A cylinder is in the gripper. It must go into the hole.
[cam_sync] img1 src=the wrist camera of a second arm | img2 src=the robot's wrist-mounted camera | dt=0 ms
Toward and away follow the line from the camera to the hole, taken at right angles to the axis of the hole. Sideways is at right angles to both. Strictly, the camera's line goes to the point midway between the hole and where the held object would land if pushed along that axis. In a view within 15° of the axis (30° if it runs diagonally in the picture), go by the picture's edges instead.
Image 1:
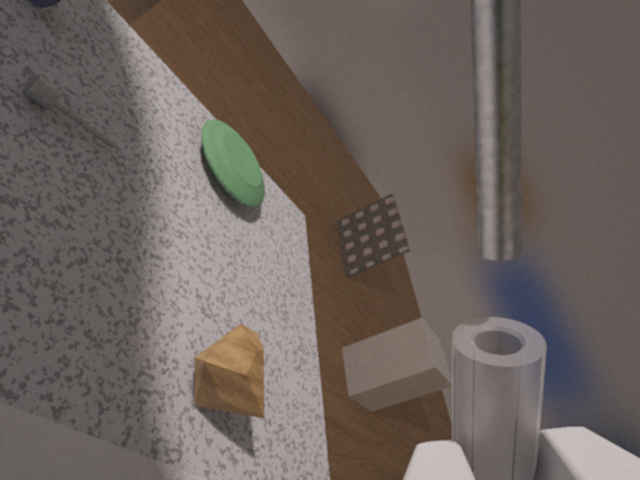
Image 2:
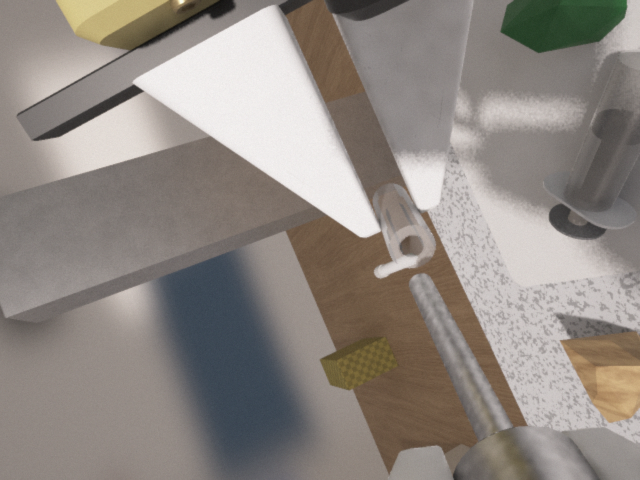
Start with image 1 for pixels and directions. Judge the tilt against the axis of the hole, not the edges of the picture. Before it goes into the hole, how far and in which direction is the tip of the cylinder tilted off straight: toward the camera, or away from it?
2° toward the camera
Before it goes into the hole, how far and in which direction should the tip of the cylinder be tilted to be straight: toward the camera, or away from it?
2° away from the camera
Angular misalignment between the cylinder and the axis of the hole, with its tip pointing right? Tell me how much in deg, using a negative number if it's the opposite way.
3
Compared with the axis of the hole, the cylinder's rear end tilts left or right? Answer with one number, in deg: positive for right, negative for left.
-3
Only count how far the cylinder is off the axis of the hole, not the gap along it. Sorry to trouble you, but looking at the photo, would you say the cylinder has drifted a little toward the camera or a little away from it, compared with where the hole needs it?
away
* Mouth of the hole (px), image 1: (497, 339)
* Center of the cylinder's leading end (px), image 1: (499, 253)
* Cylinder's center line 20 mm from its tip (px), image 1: (496, 39)
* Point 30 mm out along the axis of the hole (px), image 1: (510, 5)
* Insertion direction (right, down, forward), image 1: [0.10, 0.93, 0.35]
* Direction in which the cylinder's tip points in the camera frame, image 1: [0.13, 0.94, 0.30]
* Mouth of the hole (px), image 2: (412, 247)
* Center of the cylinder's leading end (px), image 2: (420, 283)
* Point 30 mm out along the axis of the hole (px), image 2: (455, 339)
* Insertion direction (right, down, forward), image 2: [0.00, -0.38, 0.93]
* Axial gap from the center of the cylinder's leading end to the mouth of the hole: 8 mm
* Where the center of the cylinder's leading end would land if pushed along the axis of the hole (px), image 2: (412, 264)
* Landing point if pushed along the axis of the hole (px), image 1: (497, 320)
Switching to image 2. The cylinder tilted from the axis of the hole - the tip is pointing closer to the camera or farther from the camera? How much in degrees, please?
Closer, 3°
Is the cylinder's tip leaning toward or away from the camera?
It's leaning toward the camera.
